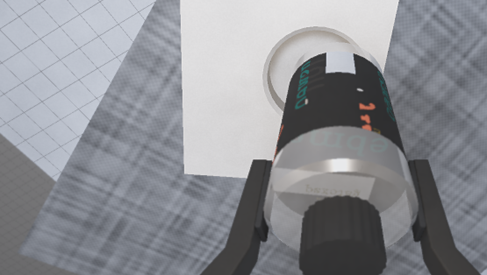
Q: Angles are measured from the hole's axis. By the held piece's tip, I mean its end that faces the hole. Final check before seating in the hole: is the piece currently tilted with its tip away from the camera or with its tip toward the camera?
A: It is tilted with its tip 10.9° toward the camera.
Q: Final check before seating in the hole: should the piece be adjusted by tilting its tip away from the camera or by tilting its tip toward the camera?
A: It should be adjusted by tilting its tip 10.9° away from the camera.
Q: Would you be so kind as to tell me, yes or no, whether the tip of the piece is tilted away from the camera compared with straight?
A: No
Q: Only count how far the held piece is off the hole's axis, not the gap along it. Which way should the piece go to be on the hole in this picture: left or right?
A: left
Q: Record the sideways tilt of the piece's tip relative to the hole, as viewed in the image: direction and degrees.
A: Right, 6.7°
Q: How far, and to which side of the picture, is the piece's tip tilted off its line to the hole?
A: 6.7° to the right
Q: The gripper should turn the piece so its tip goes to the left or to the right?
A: So the tip goes to the left.
